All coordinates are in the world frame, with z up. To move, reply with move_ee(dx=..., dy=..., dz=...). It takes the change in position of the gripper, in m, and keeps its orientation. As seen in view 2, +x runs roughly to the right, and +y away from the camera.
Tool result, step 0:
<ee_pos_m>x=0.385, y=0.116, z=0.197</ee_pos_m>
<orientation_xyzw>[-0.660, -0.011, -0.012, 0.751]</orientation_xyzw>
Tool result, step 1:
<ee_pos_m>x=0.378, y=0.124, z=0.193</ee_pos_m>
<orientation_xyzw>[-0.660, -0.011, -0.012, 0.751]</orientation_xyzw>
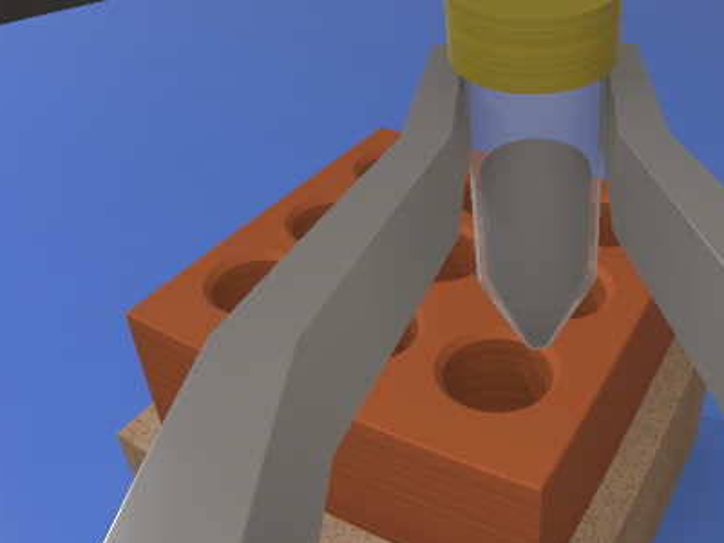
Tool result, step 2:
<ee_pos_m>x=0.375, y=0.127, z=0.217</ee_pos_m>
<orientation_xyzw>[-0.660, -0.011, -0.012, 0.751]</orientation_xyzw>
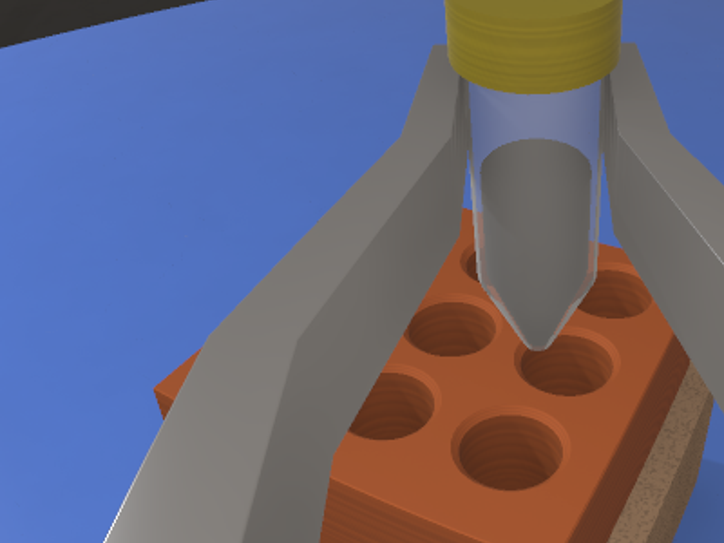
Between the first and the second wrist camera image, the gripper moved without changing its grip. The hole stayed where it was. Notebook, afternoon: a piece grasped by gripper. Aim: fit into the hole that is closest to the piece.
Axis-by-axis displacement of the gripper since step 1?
x=-0.003, y=0.003, z=0.024
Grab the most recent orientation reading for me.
[-0.660, -0.011, -0.012, 0.751]
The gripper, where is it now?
x=0.375, y=0.127, z=0.217
